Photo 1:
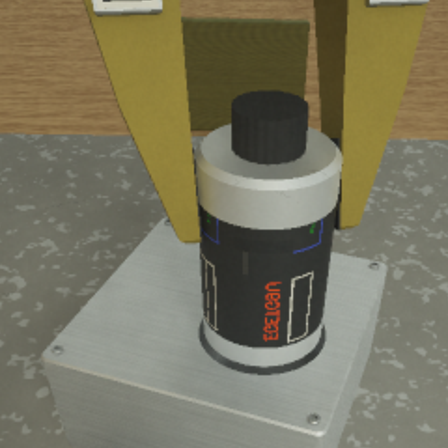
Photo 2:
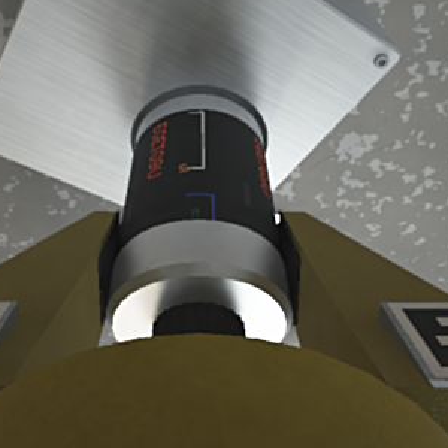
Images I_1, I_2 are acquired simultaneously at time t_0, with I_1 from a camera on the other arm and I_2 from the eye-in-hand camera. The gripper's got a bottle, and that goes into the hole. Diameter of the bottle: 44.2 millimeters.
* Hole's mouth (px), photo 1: x=262, y=331
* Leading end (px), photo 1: x=262, y=330
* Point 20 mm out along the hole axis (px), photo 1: x=263, y=287
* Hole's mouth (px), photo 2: x=199, y=143
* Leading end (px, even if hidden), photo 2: x=199, y=143
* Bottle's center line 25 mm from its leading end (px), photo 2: x=199, y=194
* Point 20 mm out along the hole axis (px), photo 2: x=199, y=182
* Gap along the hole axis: 0.2 mm
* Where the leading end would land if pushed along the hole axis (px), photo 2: x=199, y=143
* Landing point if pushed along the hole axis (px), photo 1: x=262, y=331
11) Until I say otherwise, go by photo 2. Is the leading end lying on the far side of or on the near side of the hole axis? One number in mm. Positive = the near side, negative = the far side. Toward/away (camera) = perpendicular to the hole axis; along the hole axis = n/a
0.0
